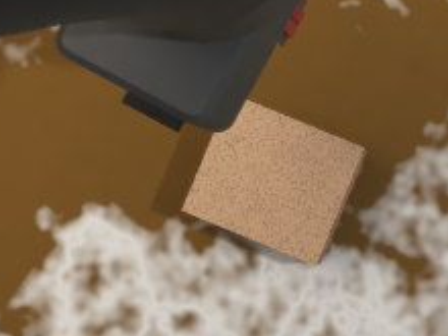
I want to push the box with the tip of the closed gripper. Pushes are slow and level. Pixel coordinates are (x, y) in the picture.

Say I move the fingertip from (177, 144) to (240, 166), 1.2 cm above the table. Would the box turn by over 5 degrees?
No.
